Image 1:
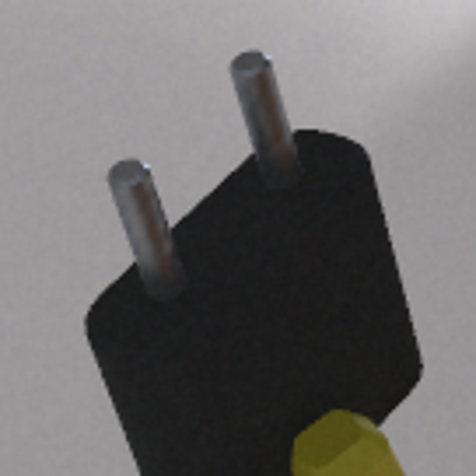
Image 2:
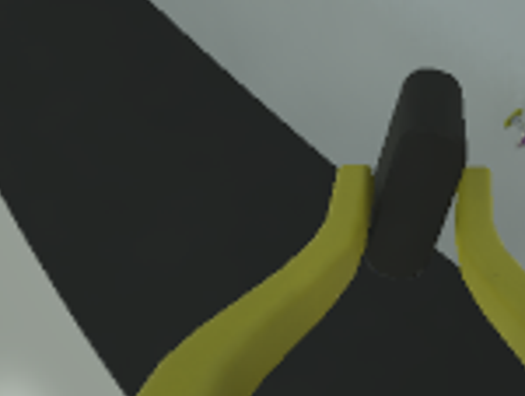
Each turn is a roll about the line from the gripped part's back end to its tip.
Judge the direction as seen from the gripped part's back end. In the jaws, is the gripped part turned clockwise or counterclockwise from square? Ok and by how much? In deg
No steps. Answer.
clockwise, 18°
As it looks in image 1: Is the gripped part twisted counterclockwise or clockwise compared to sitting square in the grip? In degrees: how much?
counterclockwise, 18°
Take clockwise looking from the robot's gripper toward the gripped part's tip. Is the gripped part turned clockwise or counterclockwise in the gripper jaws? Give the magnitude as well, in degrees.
clockwise, 18°
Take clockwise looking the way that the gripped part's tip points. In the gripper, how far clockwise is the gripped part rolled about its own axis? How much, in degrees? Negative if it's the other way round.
18
